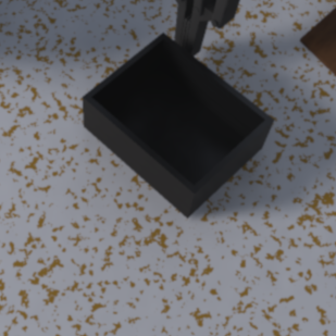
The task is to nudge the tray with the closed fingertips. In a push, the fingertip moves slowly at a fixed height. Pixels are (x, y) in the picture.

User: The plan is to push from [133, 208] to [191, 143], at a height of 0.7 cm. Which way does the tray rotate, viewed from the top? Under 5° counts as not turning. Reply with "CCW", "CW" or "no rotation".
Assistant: CCW
